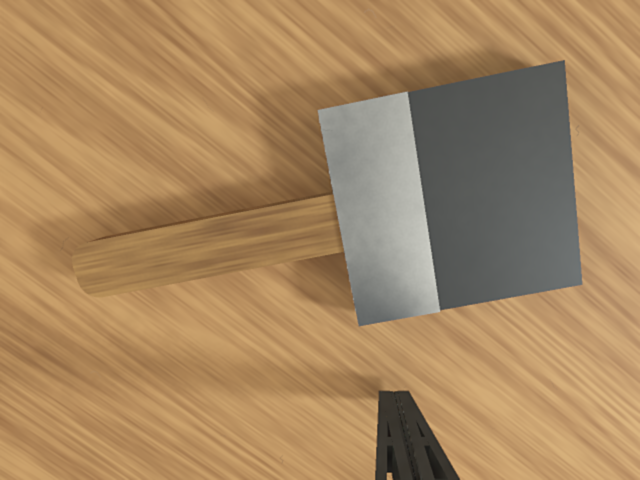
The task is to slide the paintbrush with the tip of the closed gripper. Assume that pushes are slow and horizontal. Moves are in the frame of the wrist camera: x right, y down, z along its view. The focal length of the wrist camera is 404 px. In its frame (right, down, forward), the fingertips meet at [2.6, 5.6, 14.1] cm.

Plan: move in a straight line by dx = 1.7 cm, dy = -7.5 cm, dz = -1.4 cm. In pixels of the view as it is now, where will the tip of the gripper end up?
[454, 178]

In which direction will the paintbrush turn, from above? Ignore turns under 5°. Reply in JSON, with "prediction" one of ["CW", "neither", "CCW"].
{"prediction": "CCW"}

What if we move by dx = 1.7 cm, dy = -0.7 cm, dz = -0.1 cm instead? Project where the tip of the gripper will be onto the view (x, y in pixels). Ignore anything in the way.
[441, 382]

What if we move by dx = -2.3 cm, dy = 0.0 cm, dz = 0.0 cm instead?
[326, 400]

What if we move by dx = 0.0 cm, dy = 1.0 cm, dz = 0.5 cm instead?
[390, 422]

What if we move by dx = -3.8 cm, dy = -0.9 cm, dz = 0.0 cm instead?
[283, 374]

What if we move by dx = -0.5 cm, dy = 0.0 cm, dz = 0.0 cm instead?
[378, 400]
